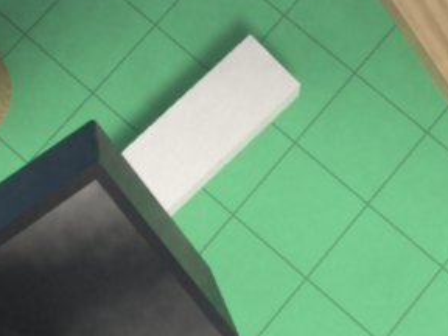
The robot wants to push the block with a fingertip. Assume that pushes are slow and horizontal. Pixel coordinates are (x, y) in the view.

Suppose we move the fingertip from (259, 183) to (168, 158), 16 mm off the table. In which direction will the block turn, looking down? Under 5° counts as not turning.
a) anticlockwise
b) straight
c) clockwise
c
